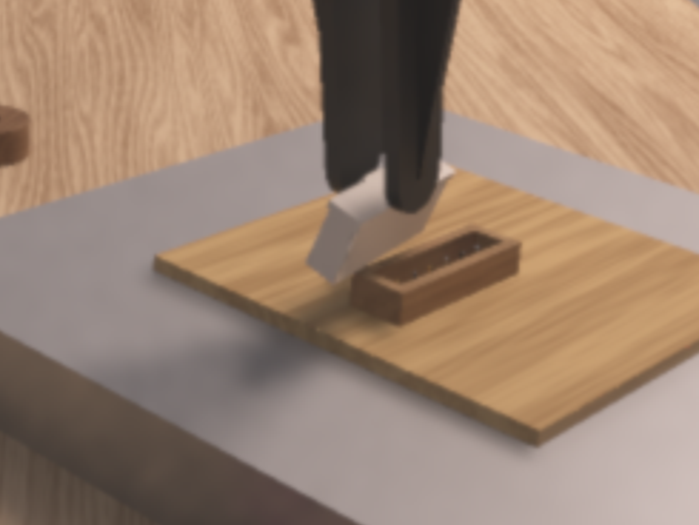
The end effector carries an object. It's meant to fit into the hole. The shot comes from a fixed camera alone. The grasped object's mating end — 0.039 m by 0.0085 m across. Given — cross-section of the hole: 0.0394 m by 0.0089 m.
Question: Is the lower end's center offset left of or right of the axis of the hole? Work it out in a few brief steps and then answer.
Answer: Lower end at x=365, y=246, hole at x=439, y=256
Gap along the axis ≈ 2.7 mm
Pushed straight in, it lands at x=364, y=257
Its miss has a component of 74.0 px left
Scale that way ≈ 4.4 px/mm
Offset = 74.0 / 4.4 = 16.8 mm
So: left

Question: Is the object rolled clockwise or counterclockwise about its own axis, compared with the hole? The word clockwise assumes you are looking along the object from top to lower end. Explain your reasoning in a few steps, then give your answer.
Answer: Across its lower end, its midline runs from x=351, y=235 to x=380, y=257
Matched to the hole, that would run from x=353, y=235 to x=378, y=258
So it's rolled about 8° counterclockwise
So: counterclockwise

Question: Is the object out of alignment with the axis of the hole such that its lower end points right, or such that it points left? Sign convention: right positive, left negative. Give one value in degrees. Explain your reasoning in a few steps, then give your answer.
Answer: Lower end at x=365, y=246
10 mm back along its center line: x=381, y=212
If it were straight, that would be at x=369, y=205
The difference has a component of 13.1 px right
At about 4.46 px/mm, that's 13.1 / 4.46 = 2.9 mm
Its top leans asin(2.9 / 10) = 17° that way, so its lower end points left
So: -17

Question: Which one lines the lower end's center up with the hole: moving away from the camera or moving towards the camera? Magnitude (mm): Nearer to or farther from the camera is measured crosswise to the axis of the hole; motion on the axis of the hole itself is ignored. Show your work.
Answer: Lower end at x=365, y=246, hole at x=439, y=256
Gap along the axis ≈ 2.7 mm
Pushed straight in, it lands at x=364, y=257
Its miss has a component of 9.3 px towards the camera
Scale that way ≈ 1.72 px/mm
Offset = 9.3 / 1.72 = 5.4 mm
So: away, 5.4 mm

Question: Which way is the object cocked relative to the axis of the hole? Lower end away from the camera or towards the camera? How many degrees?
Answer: away, 11°

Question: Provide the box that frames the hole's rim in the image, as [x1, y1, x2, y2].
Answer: [370, 229, 504, 285]

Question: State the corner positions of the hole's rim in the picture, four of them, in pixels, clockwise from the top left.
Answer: x=370, y=272, x=474, y=229, x=504, y=241, x=401, y=285

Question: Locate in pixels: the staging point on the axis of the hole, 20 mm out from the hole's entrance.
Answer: x=447, y=174

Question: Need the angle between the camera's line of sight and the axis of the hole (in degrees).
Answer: 67°

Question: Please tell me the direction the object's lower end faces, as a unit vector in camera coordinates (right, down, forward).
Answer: [-0.34, 0.83, 0.44]

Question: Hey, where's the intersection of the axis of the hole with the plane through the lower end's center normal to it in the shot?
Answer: x=440, y=245
